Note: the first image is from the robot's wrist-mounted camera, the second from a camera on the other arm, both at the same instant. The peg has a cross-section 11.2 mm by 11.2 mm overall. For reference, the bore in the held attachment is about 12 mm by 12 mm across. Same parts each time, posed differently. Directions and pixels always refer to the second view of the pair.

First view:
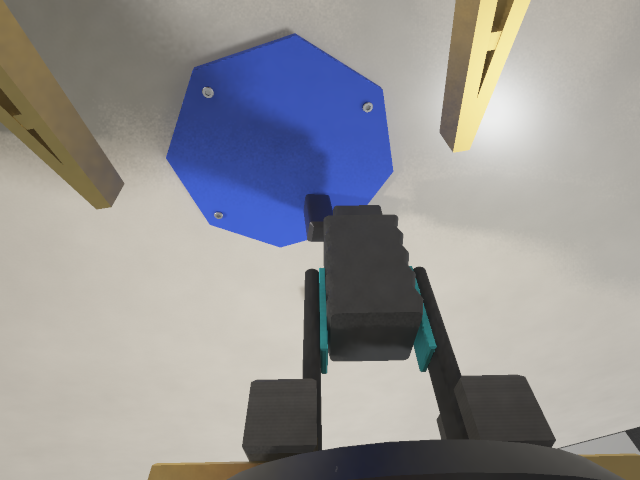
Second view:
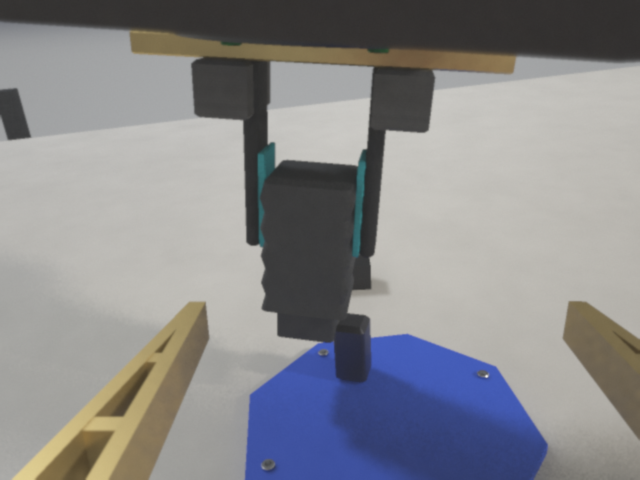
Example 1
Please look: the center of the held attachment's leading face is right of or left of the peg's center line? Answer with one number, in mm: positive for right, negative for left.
-14

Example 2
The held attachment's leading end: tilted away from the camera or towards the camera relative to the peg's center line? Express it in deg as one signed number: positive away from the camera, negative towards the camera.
1.7

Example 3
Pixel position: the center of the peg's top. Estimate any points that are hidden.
[351, 319]

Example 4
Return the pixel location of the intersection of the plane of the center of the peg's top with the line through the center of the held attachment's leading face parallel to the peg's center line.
[309, 327]

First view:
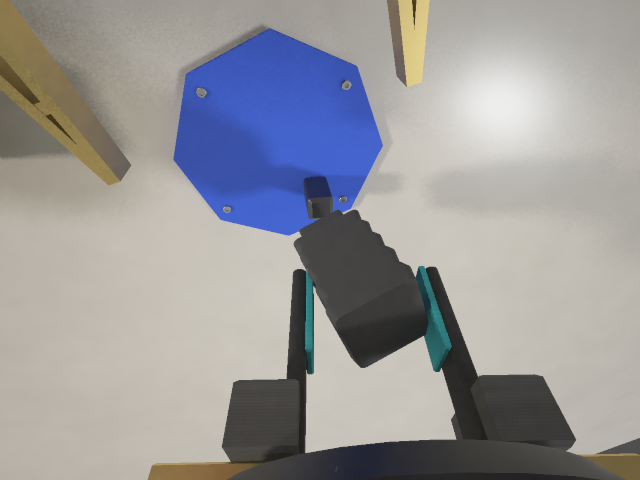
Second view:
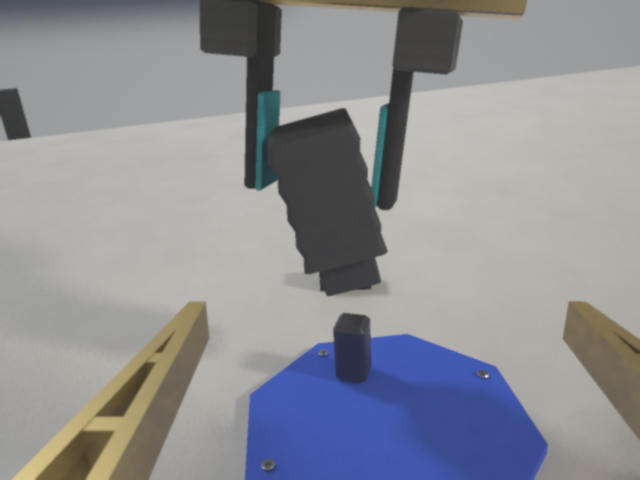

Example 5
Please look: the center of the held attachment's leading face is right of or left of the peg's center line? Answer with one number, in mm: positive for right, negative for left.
1

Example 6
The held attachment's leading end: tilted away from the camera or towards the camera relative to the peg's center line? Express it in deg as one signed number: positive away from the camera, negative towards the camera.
3.1

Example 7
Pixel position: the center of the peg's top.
[351, 319]

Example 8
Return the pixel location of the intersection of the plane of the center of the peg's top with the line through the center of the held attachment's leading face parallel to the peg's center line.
[353, 314]

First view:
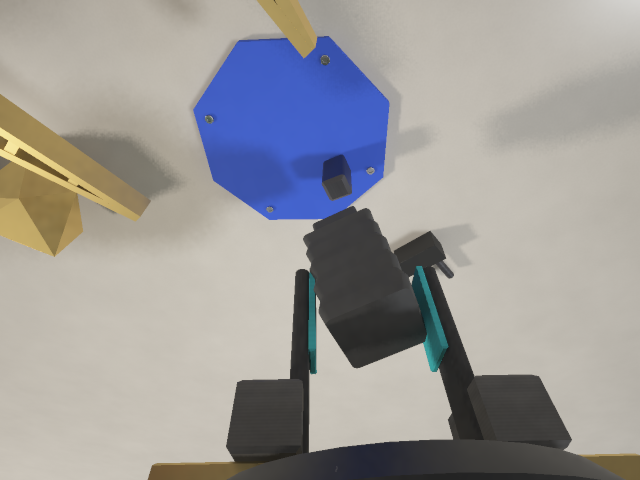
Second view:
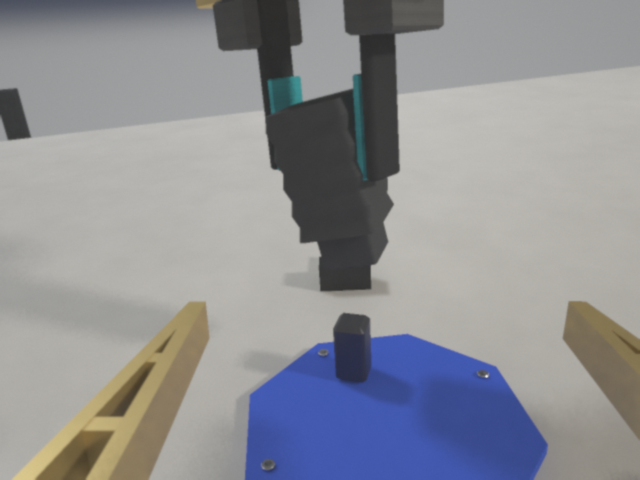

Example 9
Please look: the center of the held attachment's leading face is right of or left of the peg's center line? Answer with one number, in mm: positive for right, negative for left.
3

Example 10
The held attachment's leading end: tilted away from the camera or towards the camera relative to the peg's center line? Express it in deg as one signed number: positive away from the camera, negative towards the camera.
-3.2

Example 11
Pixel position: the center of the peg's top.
[351, 319]

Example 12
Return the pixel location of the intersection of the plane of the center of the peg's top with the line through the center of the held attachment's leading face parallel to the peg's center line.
[359, 309]

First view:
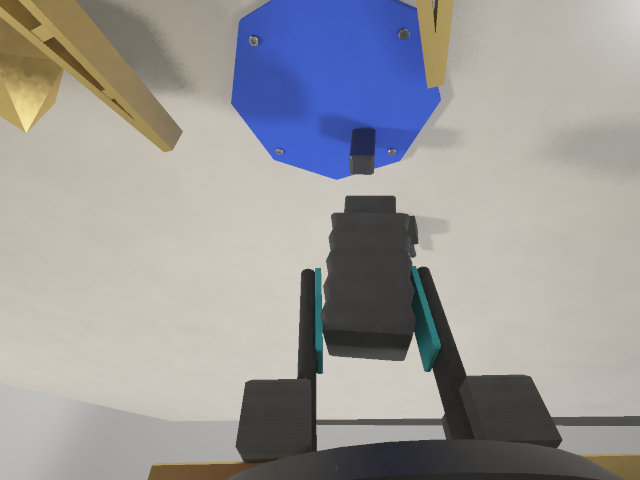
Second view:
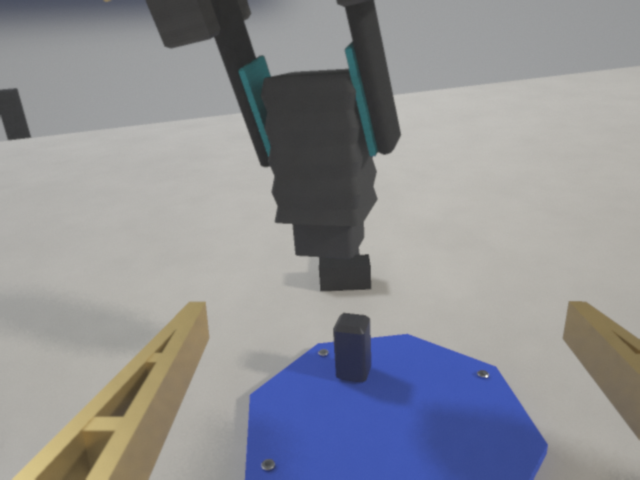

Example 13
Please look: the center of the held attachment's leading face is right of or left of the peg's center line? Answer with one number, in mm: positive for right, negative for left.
-5

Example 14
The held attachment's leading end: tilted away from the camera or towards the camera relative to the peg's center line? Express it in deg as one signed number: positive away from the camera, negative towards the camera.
-1.7

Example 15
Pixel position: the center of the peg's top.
[351, 319]

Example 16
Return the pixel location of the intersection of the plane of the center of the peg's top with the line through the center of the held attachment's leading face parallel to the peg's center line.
[335, 324]

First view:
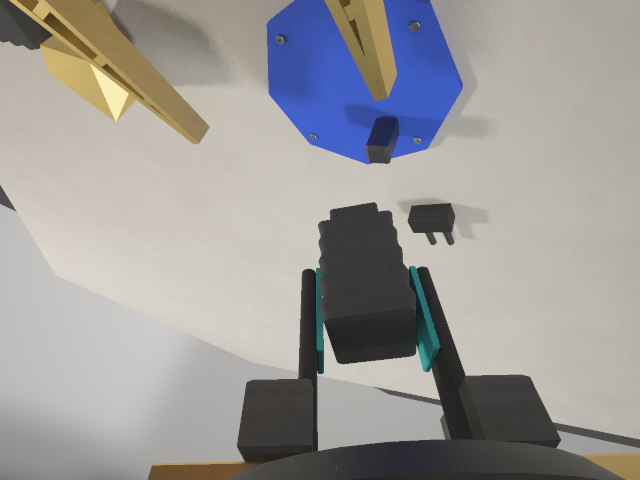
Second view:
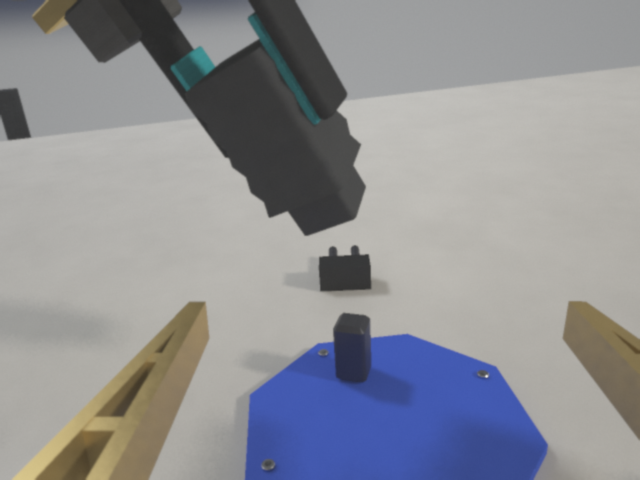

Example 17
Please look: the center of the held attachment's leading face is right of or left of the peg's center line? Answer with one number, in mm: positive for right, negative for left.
-3

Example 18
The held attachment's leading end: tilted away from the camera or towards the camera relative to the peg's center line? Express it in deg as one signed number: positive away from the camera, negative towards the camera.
7.5

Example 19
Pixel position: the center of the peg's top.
[351, 319]

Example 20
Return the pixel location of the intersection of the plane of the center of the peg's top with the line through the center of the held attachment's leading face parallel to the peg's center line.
[342, 324]
